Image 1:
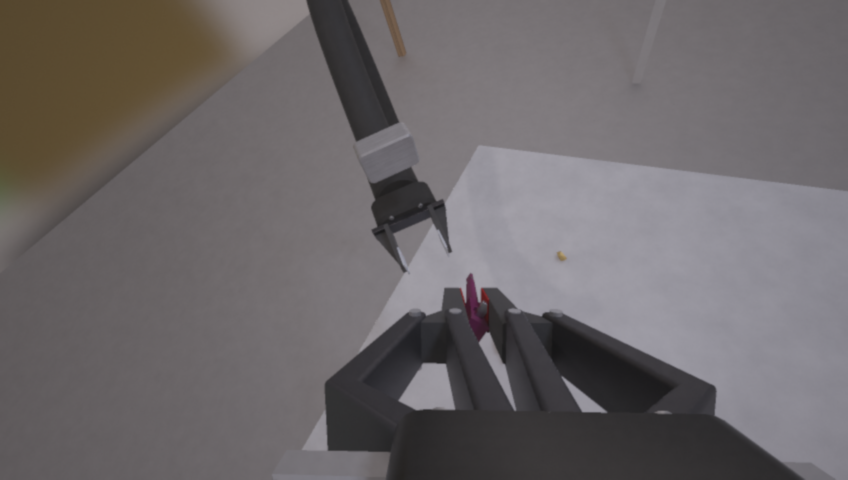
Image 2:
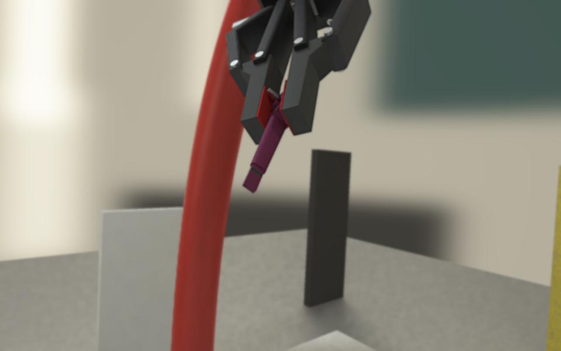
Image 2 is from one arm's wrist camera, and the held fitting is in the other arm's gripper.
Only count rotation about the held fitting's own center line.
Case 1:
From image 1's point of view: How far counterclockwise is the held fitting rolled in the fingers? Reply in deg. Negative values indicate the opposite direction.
-30

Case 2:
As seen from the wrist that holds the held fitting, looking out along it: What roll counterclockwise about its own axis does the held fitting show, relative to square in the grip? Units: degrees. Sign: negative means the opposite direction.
-30

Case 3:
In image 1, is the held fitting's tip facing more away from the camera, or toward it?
away

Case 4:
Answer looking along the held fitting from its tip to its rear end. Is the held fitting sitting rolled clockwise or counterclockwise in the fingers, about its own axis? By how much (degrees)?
counterclockwise, 30°
